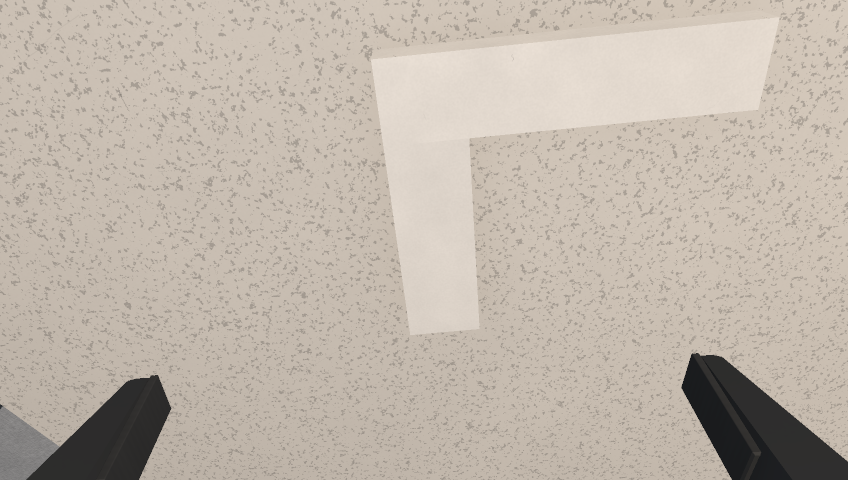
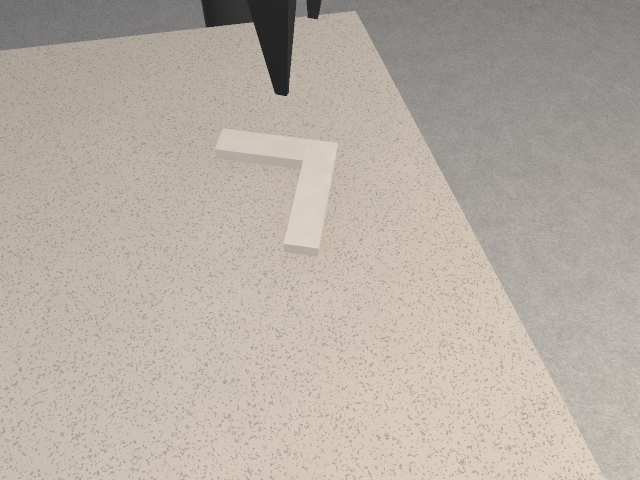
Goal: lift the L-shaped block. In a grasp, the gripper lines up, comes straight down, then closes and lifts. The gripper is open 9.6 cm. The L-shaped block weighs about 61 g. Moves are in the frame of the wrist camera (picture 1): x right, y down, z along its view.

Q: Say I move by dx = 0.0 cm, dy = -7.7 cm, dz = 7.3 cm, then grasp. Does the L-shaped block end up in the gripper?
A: No

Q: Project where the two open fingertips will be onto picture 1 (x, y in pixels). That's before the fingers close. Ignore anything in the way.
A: (274, 85) and (577, 74)

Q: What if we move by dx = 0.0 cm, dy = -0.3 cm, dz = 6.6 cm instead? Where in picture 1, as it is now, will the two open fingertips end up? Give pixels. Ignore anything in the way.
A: (266, 323) and (583, 310)

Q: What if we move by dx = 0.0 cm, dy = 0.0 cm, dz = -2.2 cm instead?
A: (93, 433) and (757, 406)
